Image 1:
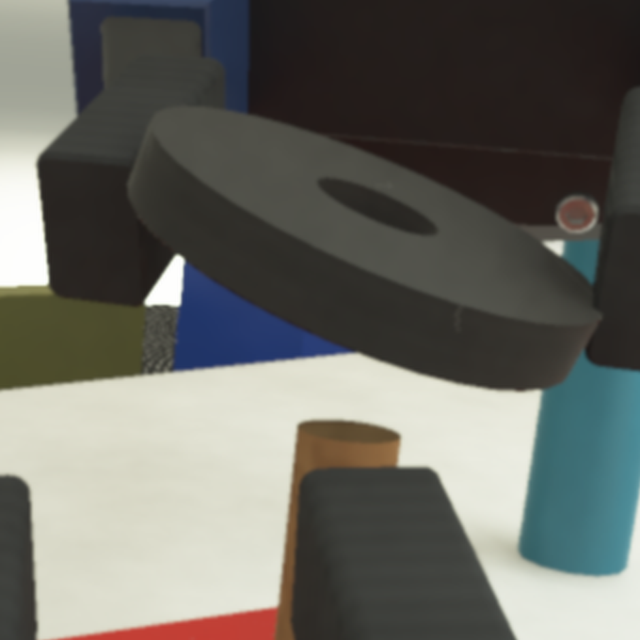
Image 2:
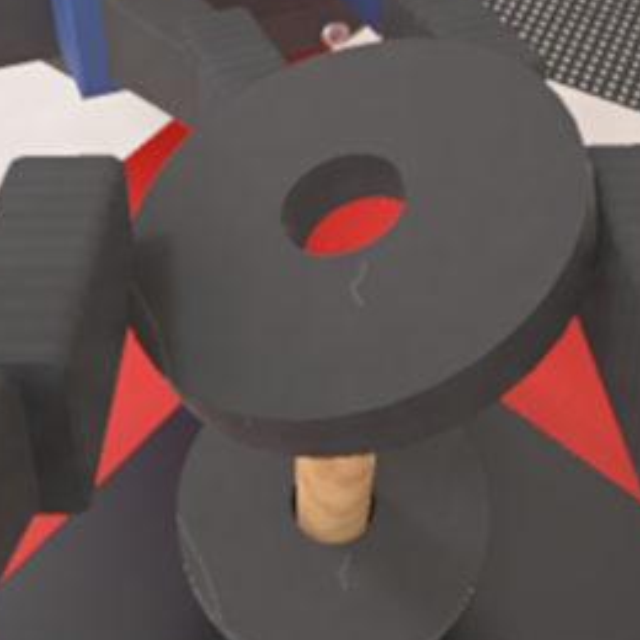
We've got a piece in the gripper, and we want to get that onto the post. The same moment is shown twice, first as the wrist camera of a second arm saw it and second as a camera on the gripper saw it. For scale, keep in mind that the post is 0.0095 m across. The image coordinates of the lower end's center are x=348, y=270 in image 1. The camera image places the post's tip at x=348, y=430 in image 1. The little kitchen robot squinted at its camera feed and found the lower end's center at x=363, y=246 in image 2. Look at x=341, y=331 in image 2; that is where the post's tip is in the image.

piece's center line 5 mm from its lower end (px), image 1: x=372, y=218
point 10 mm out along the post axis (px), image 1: x=361, y=322
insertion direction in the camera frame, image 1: [-0.07, 0.96, 0.26]
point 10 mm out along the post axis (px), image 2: x=344, y=278
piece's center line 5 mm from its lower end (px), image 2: x=346, y=210
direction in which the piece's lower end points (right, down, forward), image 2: [0.33, 0.68, 0.66]
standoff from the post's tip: 14.5 mm
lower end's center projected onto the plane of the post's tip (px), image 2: x=357, y=326
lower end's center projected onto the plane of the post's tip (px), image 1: x=330, y=429
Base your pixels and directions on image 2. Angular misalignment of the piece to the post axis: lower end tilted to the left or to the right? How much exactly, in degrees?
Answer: right, 20°
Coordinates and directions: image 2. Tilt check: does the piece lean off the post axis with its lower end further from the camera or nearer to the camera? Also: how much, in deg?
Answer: nearer, 6°
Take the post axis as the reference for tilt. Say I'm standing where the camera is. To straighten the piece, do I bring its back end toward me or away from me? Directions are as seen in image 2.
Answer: Toward
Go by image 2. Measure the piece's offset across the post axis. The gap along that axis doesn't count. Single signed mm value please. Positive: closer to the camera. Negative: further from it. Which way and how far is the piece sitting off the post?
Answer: -0.7
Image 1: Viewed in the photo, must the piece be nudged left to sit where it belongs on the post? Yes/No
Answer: No
